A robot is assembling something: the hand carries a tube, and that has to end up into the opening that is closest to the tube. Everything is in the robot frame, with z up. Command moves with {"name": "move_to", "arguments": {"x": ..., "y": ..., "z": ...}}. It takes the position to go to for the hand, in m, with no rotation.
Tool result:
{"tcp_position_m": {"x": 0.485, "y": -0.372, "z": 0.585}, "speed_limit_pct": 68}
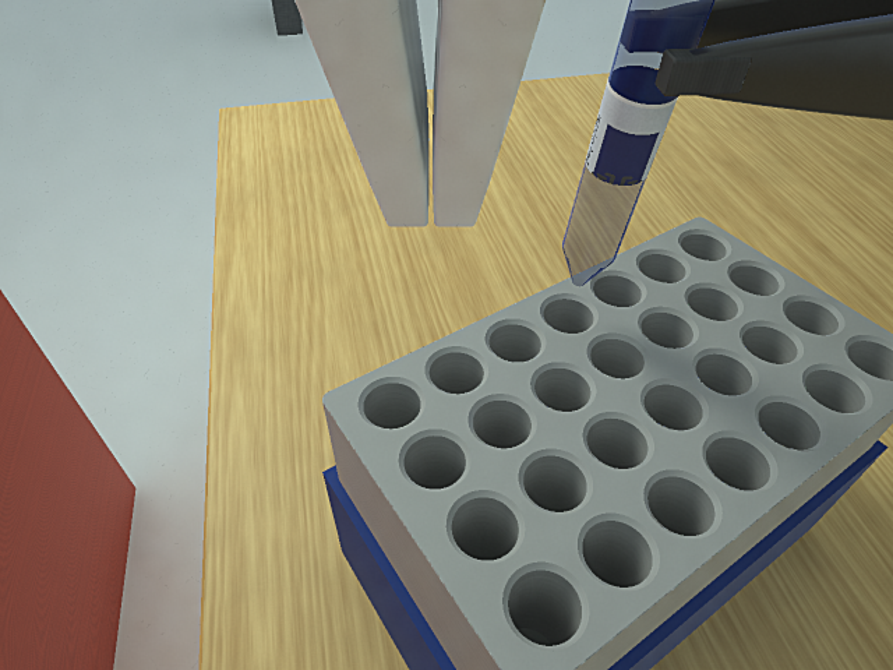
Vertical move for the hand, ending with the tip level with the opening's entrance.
{"name": "move_to", "arguments": {"x": 0.485, "y": -0.372, "z": 0.567}}

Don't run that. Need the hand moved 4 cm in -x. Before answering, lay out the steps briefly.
Now at {"x": 0.485, "y": -0.372, "z": 0.585}
Move by {"x": -0.040, "y": 0.000, "z": 0.000}
x: 0.485 - 0.040 = 0.445
y: -0.372 + 0.000 = -0.372
z: 0.585 + 0.000 = 0.585
Answer: {"name": "move_to", "arguments": {"x": 0.445, "y": -0.372, "z": 0.585}}
